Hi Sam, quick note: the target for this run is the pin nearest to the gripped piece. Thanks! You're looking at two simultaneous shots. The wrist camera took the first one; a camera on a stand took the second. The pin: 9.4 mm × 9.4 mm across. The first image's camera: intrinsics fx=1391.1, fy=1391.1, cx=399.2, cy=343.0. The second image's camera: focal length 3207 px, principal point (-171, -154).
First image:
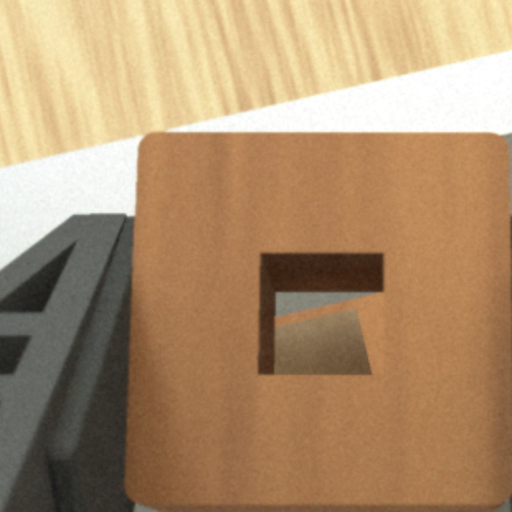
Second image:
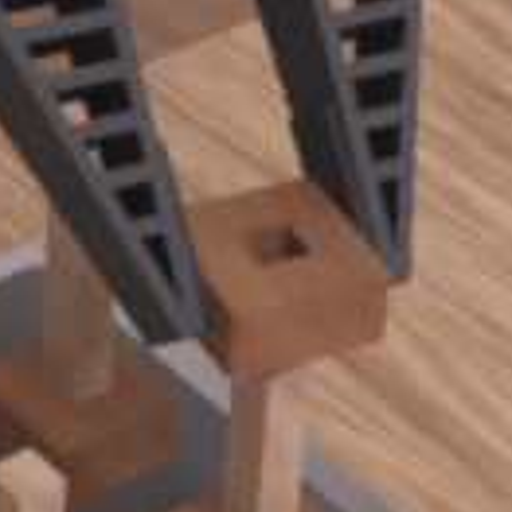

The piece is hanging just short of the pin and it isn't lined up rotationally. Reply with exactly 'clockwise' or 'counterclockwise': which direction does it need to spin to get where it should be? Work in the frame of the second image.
counterclockwise
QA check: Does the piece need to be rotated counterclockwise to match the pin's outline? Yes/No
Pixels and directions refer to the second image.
Yes
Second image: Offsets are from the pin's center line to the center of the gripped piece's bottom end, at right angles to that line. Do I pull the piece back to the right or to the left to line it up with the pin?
right
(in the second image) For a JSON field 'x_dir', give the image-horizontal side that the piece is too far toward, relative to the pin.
left
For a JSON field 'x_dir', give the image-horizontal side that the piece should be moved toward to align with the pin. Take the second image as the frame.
right
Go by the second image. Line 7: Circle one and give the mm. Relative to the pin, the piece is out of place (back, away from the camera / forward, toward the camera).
Forward, toward the camera, 0.7 mm
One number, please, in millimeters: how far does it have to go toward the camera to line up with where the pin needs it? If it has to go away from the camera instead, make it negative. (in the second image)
-0.7 mm
